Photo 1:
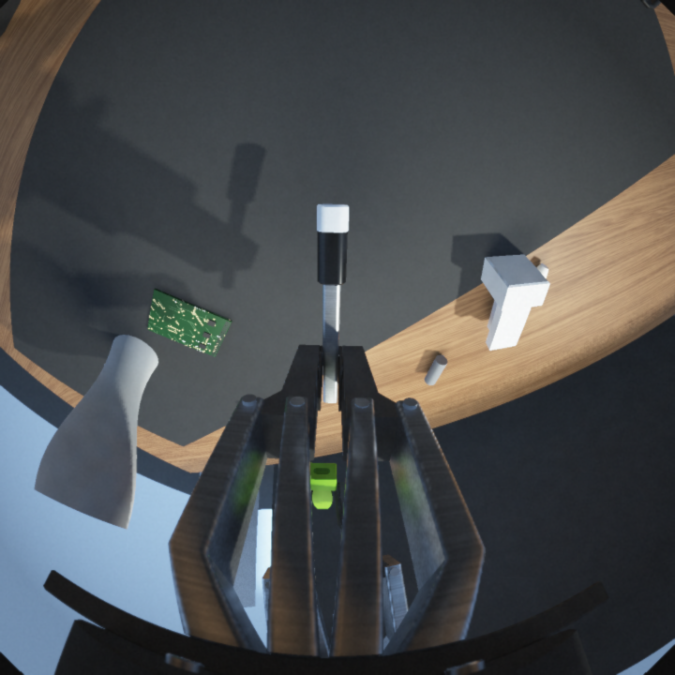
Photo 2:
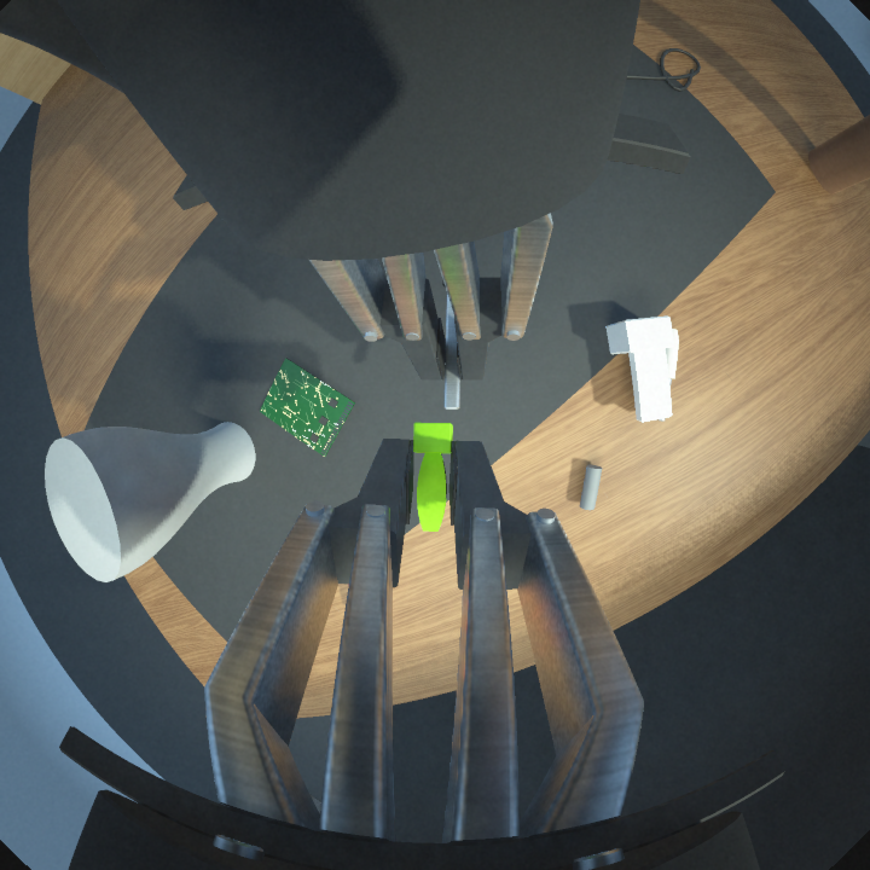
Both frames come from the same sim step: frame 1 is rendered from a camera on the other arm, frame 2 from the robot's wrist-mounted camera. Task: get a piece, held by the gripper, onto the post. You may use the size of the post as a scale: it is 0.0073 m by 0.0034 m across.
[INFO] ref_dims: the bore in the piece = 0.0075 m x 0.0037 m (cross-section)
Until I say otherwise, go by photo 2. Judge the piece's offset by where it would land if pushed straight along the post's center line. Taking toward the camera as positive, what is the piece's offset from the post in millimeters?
34.1 mm

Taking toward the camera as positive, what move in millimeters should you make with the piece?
-34.1 mm

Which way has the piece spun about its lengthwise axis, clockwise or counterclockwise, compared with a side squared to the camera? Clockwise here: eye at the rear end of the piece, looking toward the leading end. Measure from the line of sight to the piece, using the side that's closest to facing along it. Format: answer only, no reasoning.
counterclockwise
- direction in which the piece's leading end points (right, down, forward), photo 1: [0.02, -0.88, -0.48]
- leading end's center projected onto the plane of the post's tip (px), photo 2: (435, 392)
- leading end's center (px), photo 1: (321, 471)
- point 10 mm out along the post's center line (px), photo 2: (451, 431)
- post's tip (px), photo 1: (330, 401)
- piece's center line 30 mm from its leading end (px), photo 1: (322, 500)
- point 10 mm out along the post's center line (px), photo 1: (329, 415)
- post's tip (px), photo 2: (451, 409)

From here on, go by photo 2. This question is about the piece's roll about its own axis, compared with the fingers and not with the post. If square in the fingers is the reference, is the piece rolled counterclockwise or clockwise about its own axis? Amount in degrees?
counterclockwise, 7°
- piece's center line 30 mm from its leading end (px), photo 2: (431, 507)
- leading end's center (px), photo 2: (434, 424)
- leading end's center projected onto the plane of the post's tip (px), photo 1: (321, 456)
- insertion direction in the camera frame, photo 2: [0.03, -0.99, 0.13]

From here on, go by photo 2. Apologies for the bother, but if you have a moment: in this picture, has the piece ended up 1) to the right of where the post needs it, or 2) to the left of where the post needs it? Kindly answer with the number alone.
2

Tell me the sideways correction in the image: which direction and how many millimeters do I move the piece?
Right, 6.9 mm
